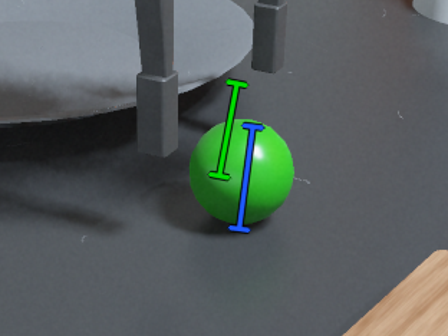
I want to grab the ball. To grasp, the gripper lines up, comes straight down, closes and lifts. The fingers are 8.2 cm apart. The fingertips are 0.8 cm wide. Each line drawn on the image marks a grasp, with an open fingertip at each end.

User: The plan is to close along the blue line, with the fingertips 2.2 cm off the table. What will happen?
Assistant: It's held firmly, and lifts cleanly.
